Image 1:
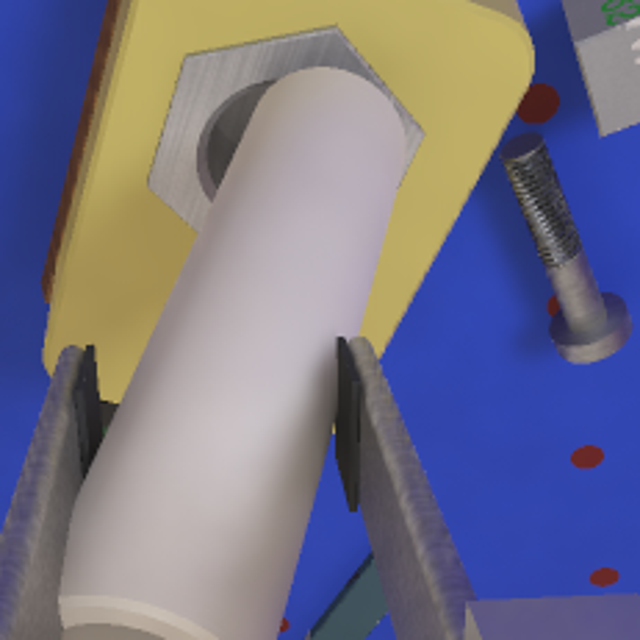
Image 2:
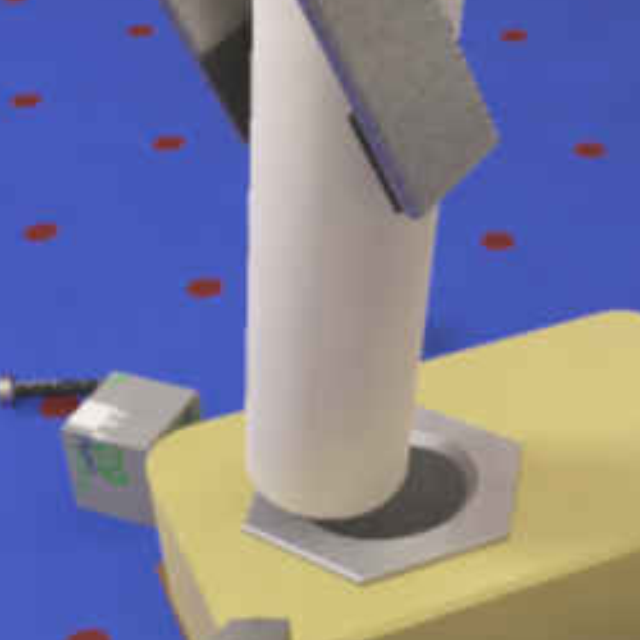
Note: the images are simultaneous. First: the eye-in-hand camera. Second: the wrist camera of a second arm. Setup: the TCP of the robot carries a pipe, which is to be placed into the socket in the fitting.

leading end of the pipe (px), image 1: (327, 144)
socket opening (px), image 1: (283, 162)
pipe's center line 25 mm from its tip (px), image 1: (300, 219)
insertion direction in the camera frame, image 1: [-0.04, -0.76, 0.65]
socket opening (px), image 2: (386, 482)
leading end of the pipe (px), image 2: (327, 457)
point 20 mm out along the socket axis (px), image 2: (377, 390)
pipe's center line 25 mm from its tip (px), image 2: (333, 357)
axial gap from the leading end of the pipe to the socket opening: 5.4 mm
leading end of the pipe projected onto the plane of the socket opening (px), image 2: (329, 481)
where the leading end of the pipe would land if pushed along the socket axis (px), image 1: (325, 128)
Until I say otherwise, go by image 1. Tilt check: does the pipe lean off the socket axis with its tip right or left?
right
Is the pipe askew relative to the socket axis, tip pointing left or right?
right
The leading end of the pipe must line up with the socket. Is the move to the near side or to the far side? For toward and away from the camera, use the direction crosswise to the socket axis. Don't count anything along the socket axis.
far side
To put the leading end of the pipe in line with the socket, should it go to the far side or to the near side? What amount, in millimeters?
6.0 mm to the far side
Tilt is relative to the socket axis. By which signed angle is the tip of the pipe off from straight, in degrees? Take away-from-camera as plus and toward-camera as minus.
+2°
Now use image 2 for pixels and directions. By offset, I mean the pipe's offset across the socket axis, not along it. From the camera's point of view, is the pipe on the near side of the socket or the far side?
The far side.
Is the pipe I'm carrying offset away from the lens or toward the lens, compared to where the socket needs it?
It's offset away from the lens.
